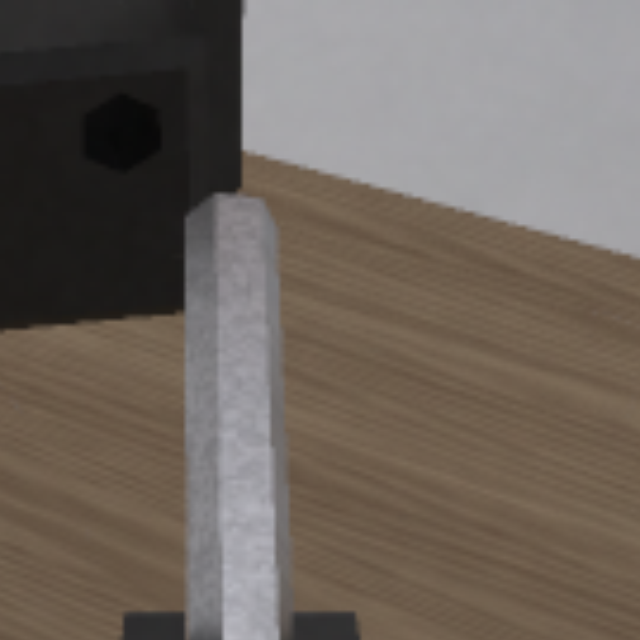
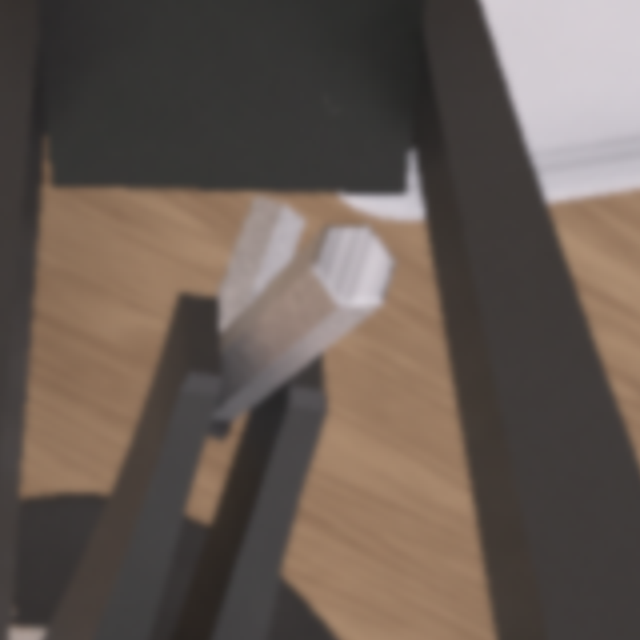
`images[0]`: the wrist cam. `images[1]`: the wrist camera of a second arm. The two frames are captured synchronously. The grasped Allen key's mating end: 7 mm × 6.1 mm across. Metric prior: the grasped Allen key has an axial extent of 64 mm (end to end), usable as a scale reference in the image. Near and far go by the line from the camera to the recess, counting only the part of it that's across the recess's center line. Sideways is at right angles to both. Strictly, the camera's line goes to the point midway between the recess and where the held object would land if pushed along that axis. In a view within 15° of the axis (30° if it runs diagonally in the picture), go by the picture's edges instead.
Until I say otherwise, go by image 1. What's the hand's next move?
Tilt the grasped Allen key's rear end 17° right and 18° towards the camera, pivoting on its tip. Twist it 21° clockwise, as seen from its rear end. Shift the grasped Allen key 5.4 mm left and 2.4 mm towards the camera. Then push it straight in.
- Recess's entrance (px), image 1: (121, 133)
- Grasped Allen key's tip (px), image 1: (230, 217)
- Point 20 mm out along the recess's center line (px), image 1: (162, 240)
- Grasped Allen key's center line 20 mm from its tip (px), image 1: (235, 433)
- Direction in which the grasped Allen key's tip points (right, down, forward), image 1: [0.07, -0.74, 0.67]
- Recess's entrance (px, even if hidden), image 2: (285, 126)
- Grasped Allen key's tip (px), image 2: (354, 262)
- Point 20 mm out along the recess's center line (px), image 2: (278, 295)
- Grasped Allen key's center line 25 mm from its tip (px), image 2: (283, 327)
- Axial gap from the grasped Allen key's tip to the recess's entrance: 16.3 mm
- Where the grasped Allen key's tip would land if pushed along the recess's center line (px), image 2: (365, 122)
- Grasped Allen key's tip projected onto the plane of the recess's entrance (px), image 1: (190, 132)
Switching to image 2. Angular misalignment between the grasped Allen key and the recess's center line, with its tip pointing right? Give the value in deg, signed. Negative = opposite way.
13
